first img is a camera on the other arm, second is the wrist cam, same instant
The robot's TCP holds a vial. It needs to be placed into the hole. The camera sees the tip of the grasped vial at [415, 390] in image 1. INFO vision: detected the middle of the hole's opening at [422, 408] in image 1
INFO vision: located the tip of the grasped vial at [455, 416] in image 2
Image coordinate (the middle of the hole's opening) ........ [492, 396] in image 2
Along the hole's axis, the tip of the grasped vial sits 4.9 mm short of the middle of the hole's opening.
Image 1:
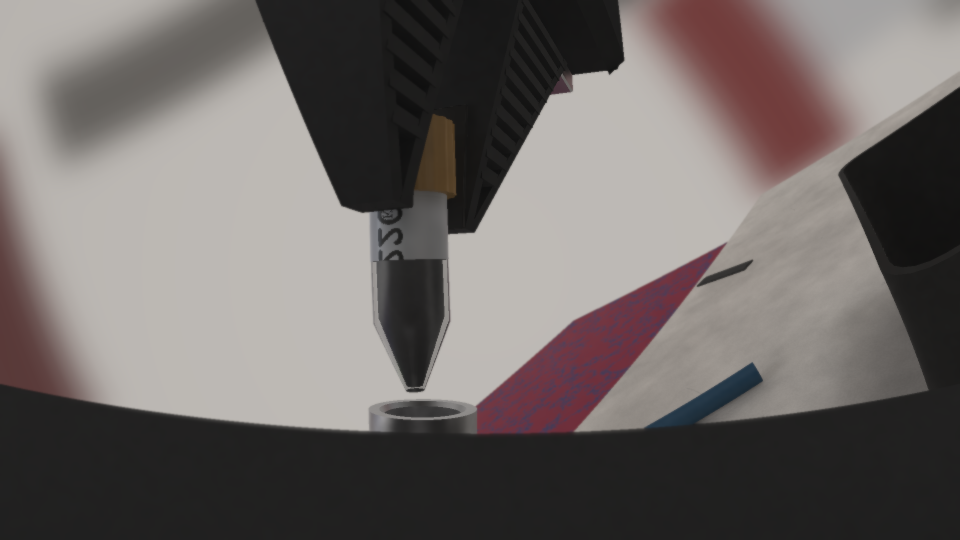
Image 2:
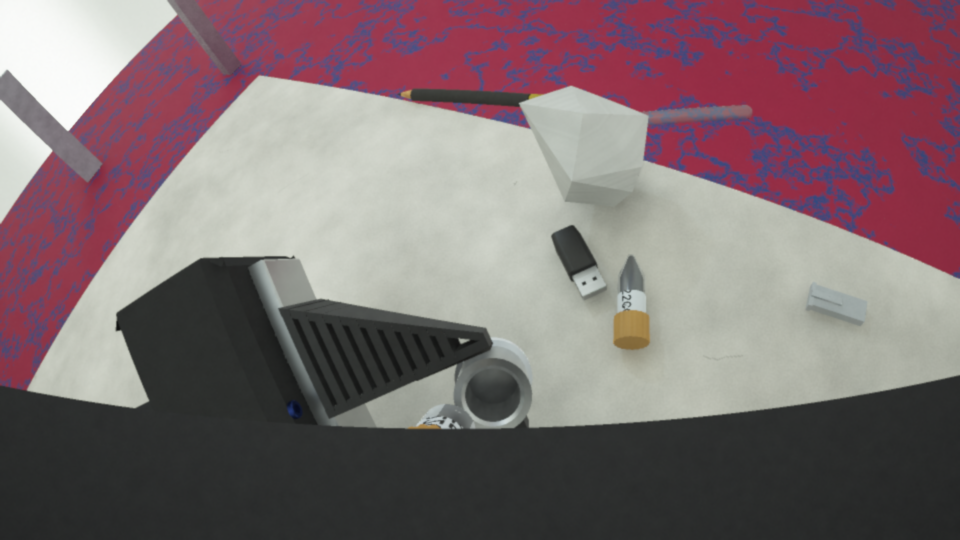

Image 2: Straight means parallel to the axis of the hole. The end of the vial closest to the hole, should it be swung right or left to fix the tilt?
It should be swung left.

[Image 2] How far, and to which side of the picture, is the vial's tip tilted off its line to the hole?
5° to the right

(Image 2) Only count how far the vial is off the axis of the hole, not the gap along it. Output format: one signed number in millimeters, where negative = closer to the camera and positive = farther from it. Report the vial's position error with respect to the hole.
5.2

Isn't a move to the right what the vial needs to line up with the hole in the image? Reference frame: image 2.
Yes

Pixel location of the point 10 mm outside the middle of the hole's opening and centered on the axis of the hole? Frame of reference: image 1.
[422, 353]

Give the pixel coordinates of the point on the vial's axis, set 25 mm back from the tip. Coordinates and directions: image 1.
[408, 234]

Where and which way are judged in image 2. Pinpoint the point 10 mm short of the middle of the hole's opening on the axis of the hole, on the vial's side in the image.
[492, 407]

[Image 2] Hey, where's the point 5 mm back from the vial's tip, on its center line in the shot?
[452, 422]

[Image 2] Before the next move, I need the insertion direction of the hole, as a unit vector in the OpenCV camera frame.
[0.03, 0.00, 1.00]

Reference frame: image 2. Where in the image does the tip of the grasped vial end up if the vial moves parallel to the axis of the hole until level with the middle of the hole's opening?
[457, 411]

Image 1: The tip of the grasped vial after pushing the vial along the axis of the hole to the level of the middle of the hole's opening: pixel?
[415, 419]

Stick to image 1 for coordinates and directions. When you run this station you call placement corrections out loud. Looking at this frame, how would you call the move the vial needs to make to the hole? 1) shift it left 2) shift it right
2
